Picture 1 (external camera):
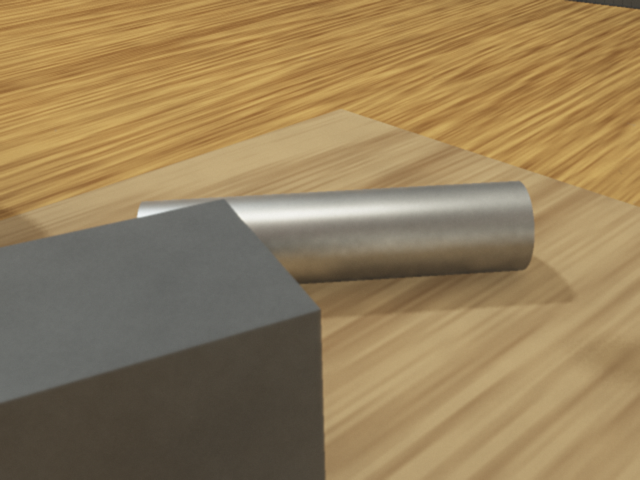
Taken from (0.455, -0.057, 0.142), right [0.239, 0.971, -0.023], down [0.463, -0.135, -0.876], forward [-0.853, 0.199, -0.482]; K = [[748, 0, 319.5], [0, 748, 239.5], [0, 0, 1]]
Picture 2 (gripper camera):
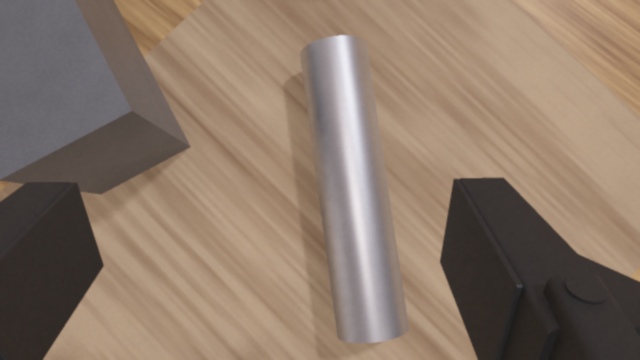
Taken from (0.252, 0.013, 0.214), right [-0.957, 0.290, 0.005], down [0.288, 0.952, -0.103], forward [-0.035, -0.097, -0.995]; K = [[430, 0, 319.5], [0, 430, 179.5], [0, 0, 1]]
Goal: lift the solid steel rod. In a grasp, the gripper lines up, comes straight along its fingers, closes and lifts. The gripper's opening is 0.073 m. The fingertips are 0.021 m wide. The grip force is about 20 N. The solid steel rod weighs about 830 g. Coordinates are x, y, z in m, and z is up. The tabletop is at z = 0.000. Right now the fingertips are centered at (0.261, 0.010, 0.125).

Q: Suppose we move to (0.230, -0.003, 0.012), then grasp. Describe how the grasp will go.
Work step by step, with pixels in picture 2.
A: Open fingertips: (275, 181) and (429, 179)
Their height above the table: 0.012 m
Way in: clear.
The fingers overlap it by 0.032 m from their tips.
Width at the pads: 0.034 m
Once gripped, the pads press on it about 10° from head-on.
Weight: about 830 g
Center of mass: (352, 186)
The pads can hold that.
Answer: It's held firmly, and lifts cleanly.

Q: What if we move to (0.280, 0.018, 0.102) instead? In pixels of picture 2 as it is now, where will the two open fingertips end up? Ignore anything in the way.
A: (73, 279) and (358, 276)

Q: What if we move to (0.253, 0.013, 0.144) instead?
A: (86, 233) and (535, 228)

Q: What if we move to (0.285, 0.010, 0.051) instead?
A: (132, 243) and (326, 241)

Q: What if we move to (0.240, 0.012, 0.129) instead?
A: (187, 204) and (557, 200)
